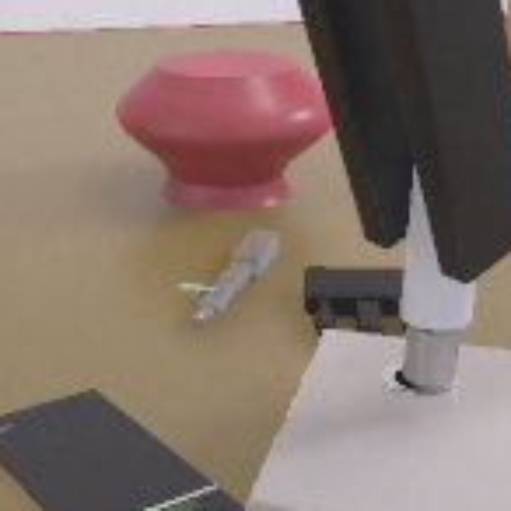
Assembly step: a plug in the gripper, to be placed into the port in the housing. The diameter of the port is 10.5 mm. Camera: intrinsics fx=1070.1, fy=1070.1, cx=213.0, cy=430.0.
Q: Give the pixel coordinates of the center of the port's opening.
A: (420, 378)
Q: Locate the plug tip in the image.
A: (427, 381)
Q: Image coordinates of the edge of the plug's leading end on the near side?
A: (427, 390)
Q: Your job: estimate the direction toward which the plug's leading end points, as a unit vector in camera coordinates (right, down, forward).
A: [0.00, 0.87, 0.50]
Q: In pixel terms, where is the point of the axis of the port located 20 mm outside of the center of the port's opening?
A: (431, 283)
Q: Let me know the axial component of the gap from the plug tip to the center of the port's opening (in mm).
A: 0 mm
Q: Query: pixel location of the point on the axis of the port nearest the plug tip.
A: (420, 377)
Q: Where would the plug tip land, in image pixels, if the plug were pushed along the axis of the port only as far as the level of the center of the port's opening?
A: (427, 382)
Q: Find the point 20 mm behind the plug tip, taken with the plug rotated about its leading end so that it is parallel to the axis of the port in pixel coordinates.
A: (438, 286)
